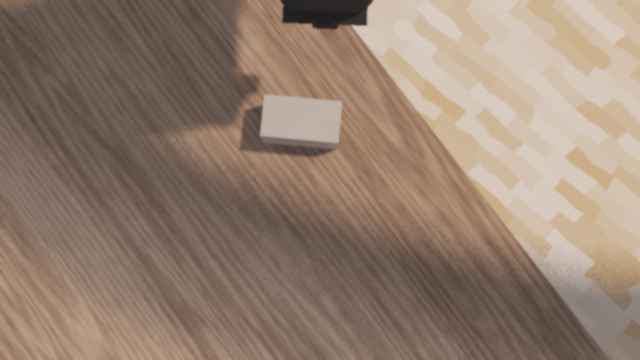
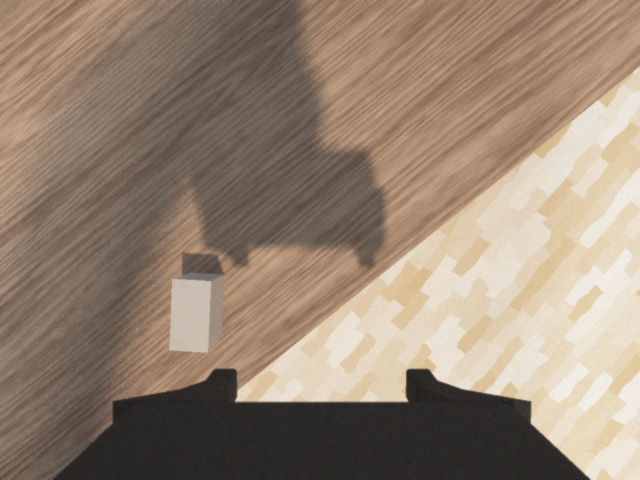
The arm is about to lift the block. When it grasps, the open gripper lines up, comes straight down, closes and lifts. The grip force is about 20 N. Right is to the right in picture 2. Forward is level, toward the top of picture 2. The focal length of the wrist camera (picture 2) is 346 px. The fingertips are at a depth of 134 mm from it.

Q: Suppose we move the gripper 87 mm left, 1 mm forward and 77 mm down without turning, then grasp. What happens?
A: It's held firmly, and lifts cleanly.

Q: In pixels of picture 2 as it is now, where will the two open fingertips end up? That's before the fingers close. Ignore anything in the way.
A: [125, 325] and [231, 325]

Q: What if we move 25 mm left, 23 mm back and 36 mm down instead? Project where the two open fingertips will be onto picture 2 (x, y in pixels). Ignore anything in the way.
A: [205, 395] and [337, 396]

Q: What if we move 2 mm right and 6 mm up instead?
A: [238, 391] and [414, 391]

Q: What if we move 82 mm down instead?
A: [269, 324] and [373, 324]

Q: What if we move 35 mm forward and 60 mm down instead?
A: [263, 272] and [379, 272]

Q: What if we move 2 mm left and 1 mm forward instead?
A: [231, 381] and [399, 381]

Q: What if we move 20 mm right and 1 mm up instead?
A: [289, 384] and [458, 384]

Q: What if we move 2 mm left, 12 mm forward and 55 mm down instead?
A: [257, 317] and [376, 317]
